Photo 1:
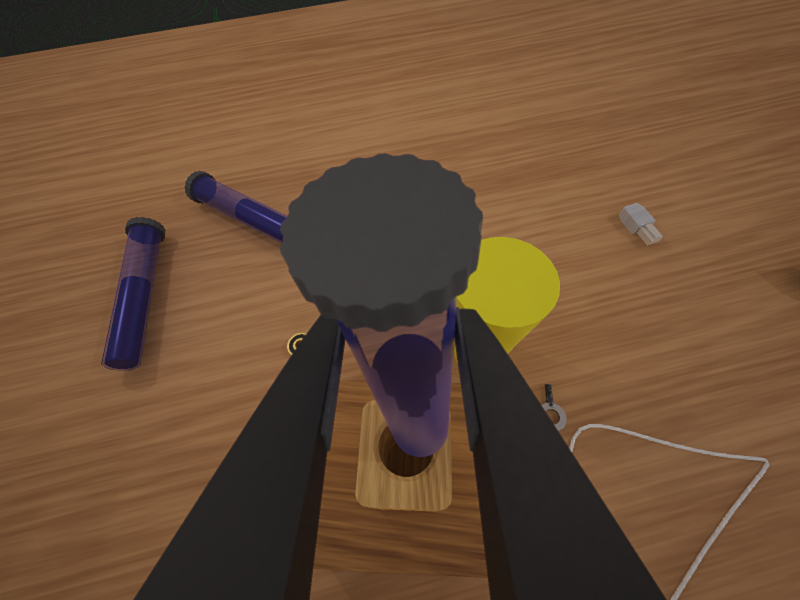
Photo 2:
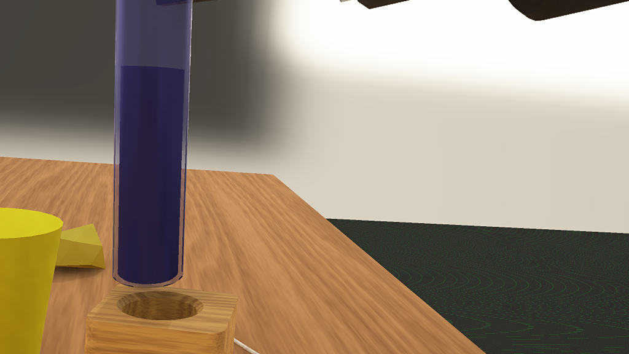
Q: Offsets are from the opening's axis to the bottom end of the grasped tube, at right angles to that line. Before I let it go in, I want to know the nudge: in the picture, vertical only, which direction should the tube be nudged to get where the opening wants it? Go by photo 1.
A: Down
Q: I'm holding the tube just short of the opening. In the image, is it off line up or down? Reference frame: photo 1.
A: up
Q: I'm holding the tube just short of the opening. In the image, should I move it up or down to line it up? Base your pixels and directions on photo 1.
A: down
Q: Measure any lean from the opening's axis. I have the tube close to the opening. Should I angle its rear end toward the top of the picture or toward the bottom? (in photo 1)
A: Bottom
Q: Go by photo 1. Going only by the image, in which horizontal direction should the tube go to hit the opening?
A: Leftward
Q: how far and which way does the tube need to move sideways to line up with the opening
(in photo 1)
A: 6 mm left
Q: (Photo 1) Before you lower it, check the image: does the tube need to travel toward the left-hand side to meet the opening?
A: Yes
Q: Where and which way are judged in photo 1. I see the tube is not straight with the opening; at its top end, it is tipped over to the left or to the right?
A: It is tipped to the left.
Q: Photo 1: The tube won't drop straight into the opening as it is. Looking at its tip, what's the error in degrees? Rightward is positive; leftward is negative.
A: +3°
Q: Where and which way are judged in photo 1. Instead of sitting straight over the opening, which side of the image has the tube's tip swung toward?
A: Right
